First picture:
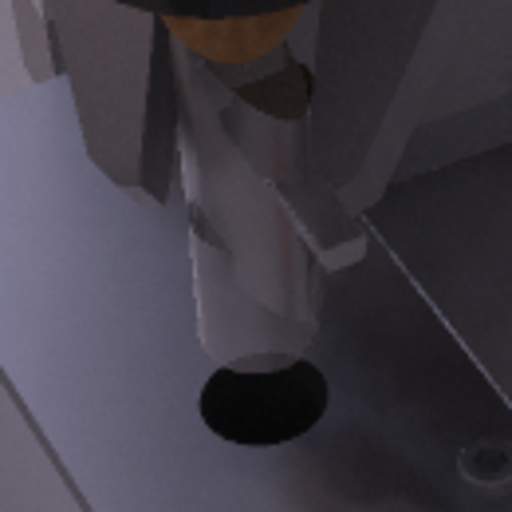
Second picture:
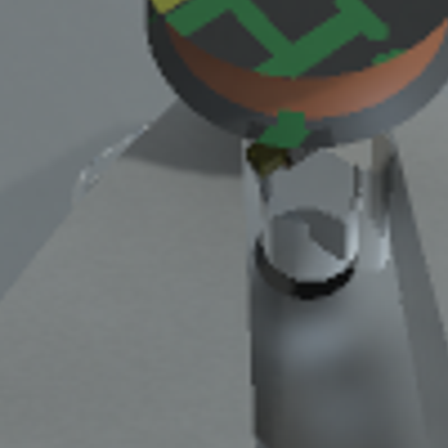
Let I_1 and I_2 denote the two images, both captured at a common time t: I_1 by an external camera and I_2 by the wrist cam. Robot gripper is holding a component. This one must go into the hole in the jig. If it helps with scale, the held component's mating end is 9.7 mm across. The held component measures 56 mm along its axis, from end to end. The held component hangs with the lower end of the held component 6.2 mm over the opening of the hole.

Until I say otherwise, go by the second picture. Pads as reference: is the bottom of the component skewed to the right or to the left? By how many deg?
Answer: right, 3 deg

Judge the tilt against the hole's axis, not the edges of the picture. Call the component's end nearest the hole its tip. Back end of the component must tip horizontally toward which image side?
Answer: Right

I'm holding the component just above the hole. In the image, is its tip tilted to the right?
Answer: Yes

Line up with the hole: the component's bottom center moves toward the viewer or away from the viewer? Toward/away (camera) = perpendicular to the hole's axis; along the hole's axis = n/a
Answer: away
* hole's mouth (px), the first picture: (264, 398)
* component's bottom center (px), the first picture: (258, 333)
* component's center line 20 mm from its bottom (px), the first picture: (243, 152)
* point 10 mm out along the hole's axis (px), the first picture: (251, 312)
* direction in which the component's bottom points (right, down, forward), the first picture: [0.03, 0.69, 0.72]
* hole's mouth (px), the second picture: (306, 253)
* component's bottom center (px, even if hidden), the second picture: (310, 240)
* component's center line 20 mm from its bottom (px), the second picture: (309, 149)
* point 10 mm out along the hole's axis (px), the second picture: (310, 212)
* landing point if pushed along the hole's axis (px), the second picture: (307, 265)
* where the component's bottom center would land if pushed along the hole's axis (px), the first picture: (266, 386)
